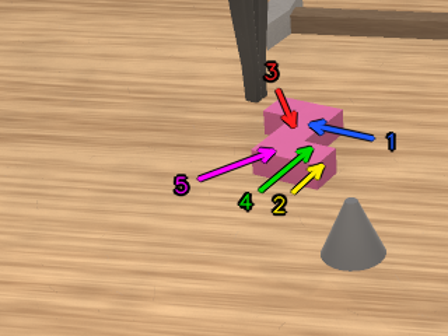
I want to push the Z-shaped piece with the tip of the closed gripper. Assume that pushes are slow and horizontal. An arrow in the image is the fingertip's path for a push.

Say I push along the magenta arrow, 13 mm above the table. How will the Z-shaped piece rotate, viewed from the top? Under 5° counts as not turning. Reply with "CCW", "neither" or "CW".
neither
